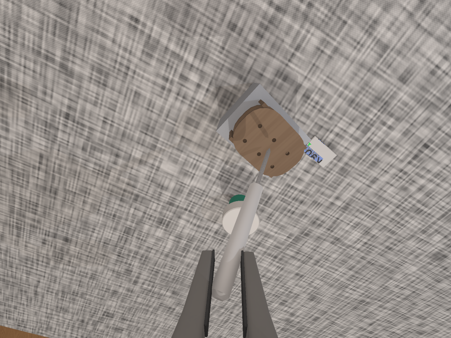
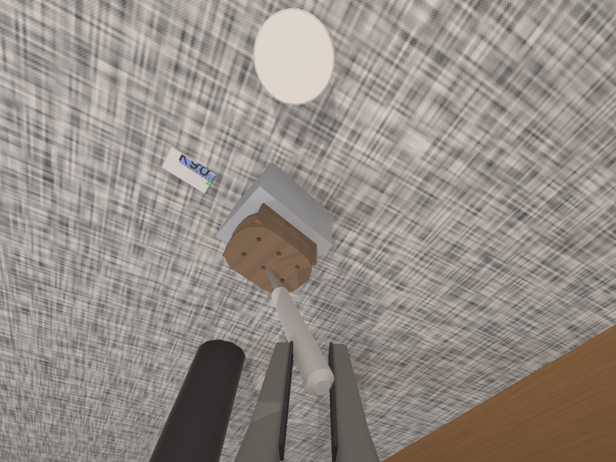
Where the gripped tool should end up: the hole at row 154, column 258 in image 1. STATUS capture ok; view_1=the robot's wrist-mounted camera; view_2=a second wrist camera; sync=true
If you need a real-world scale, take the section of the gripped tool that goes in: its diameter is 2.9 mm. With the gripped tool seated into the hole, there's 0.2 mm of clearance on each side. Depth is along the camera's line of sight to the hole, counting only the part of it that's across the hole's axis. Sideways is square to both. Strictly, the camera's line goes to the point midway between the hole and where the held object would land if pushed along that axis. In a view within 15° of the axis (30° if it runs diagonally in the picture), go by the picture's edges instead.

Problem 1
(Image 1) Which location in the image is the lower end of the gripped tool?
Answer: [269, 148]
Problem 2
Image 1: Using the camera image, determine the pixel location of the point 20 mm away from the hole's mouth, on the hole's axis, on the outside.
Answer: [262, 164]
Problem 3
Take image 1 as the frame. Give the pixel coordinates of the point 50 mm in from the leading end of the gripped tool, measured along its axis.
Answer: [252, 198]
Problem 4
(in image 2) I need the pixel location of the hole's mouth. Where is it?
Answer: [278, 253]
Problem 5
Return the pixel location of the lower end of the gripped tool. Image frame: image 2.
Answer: [267, 268]
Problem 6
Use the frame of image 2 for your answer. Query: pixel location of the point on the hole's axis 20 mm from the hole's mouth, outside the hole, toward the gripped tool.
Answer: [274, 273]
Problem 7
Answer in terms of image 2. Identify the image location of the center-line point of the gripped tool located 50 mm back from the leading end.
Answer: [283, 302]
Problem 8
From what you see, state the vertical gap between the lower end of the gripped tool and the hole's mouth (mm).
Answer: 6.4 mm
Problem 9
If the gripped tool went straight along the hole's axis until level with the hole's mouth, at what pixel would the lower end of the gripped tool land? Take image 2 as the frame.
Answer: [269, 262]
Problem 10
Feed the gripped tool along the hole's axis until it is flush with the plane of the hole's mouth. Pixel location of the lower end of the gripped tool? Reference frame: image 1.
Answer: [268, 145]
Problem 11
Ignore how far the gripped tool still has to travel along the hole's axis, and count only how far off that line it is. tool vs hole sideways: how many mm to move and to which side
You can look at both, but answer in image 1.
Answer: 9.4 mm, left
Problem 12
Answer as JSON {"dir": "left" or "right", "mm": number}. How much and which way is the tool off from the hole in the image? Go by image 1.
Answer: {"dir": "right", "mm": 9.4}
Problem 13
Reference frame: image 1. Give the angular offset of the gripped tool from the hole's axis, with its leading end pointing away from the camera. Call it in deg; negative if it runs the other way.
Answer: -10
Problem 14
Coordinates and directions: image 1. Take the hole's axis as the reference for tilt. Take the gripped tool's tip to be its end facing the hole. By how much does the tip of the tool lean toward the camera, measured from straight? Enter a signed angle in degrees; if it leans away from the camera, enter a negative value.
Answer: 10°
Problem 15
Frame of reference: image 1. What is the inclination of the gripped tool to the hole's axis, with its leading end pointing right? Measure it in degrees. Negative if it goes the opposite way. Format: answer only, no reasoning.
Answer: 26
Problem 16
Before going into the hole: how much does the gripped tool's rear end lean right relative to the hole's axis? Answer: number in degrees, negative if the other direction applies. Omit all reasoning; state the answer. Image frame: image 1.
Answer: -26
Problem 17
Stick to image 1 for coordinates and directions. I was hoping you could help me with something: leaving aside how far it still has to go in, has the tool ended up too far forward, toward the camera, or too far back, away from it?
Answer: forward
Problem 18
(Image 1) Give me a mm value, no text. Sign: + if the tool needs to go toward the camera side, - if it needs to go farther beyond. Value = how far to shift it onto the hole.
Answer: -3.7
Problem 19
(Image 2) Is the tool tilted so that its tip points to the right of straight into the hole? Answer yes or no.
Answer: no
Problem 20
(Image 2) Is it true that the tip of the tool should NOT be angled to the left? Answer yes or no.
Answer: yes
